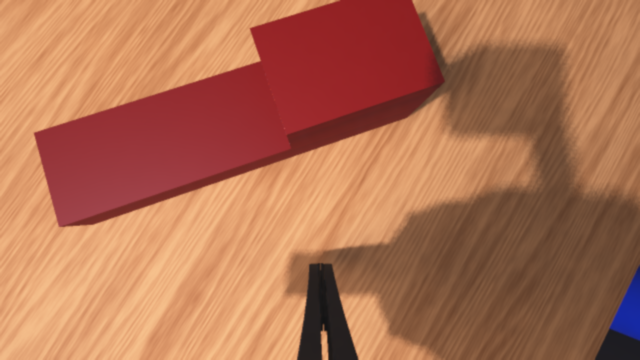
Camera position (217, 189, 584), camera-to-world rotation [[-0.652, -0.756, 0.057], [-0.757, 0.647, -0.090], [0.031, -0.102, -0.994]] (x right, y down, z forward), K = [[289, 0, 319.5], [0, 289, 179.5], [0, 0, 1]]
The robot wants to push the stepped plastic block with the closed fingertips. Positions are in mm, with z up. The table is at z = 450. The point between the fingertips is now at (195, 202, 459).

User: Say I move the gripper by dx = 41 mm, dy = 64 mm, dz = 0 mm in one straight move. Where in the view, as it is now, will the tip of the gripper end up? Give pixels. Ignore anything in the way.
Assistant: (137, 296)

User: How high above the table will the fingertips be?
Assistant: 9 mm

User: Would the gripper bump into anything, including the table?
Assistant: No.

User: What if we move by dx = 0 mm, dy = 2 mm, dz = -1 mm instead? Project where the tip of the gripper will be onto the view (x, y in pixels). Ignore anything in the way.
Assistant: (317, 270)
